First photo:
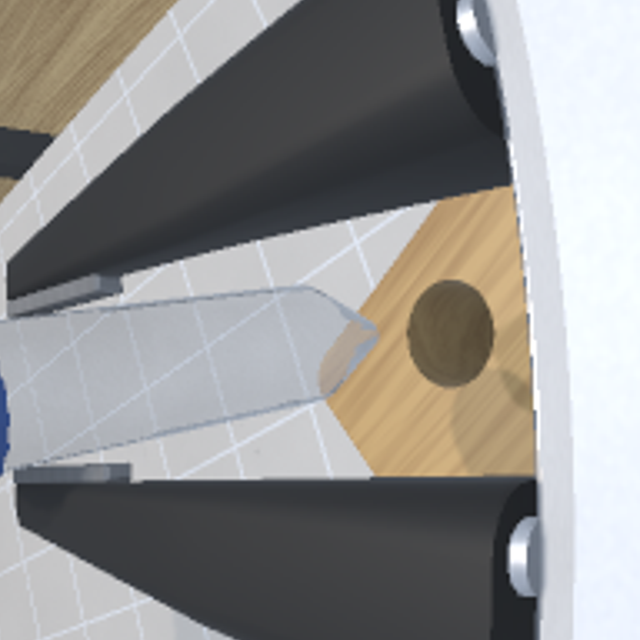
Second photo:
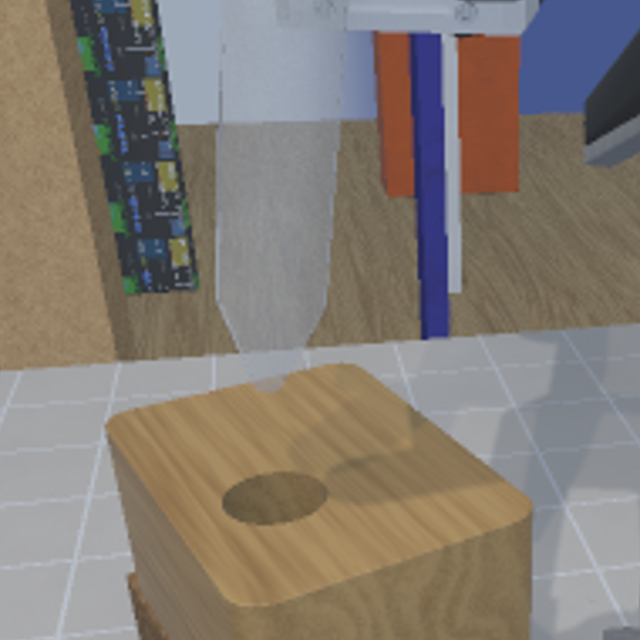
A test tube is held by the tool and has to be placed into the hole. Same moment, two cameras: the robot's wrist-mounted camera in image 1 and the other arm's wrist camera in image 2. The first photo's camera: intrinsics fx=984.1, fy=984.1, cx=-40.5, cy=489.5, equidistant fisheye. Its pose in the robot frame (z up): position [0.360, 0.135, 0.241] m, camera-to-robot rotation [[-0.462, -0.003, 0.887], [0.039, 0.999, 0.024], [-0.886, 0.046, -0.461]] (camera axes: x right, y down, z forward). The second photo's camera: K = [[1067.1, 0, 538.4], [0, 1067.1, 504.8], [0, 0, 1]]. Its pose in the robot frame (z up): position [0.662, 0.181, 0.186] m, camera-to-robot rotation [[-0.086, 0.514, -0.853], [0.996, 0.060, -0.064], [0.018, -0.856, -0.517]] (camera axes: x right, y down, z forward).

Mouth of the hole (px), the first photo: (449, 333)
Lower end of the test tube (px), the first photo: (367, 334)
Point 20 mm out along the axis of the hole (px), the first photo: (391, 326)
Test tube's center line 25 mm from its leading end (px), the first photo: (278, 348)
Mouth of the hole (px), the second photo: (275, 497)
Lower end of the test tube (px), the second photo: (267, 386)
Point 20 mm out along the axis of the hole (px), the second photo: (264, 412)
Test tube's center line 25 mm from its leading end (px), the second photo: (273, 265)
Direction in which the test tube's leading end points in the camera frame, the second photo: [-0.17, 0.84, 0.52]
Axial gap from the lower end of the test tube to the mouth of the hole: 26 mm
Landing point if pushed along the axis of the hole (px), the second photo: (281, 500)
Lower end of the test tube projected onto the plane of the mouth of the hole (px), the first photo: (446, 342)

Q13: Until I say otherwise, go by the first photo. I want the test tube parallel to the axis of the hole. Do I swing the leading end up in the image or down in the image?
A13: Down

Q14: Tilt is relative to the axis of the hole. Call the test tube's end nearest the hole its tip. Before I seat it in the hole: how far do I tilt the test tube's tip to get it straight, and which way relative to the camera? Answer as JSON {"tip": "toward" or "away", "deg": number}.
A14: {"tip": "toward", "deg": 2}

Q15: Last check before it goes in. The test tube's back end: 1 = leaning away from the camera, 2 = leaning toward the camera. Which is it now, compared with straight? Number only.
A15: 2
